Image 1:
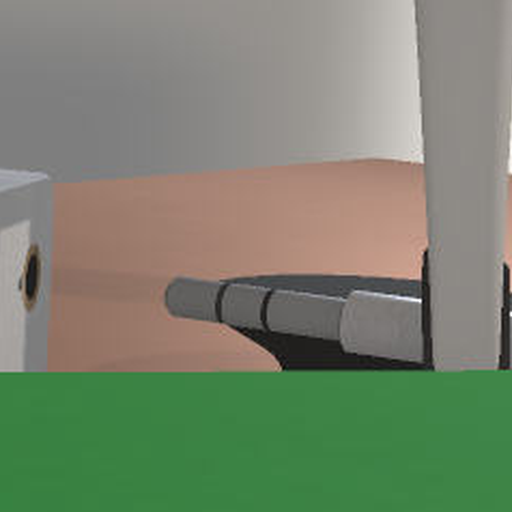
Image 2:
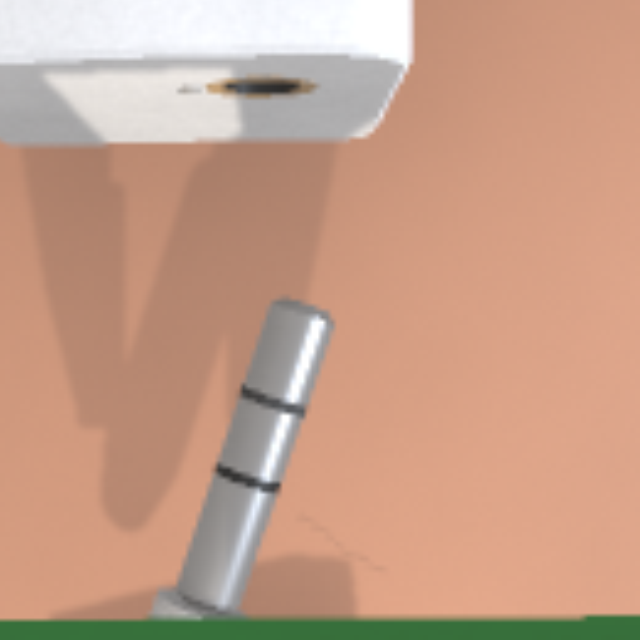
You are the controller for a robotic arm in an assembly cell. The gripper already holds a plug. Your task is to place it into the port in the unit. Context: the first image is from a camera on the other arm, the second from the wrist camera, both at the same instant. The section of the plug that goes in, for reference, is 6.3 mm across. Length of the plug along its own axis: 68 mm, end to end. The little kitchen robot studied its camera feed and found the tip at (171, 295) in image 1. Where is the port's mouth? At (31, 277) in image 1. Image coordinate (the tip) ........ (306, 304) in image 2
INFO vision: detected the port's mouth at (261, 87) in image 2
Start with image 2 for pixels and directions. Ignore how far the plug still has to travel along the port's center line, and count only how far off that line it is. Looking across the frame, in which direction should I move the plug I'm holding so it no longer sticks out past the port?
To the left.
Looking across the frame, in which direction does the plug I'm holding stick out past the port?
To the right.
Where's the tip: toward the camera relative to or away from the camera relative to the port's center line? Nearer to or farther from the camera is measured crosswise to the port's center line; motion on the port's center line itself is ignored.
away
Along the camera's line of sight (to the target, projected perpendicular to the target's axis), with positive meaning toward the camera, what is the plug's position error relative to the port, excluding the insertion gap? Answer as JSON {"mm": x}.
{"mm": -1.6}
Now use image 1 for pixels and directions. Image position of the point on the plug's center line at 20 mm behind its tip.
(290, 312)
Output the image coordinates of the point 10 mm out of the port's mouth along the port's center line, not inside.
(99, 283)
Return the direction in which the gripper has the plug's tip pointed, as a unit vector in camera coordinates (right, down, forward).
[-0.97, -0.13, 0.22]
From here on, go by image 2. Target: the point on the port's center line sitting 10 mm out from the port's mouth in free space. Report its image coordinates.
(262, 194)
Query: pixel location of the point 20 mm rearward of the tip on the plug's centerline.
(237, 507)
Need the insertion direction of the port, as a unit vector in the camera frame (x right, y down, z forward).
[-0.01, -0.98, -0.20]
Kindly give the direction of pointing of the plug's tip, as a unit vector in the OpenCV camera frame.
[0.32, -0.93, -0.19]
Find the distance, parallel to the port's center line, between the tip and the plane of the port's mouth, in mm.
20.2 mm
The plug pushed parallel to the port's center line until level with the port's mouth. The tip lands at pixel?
(304, 90)
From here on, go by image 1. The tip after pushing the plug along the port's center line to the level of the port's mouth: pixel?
(37, 283)
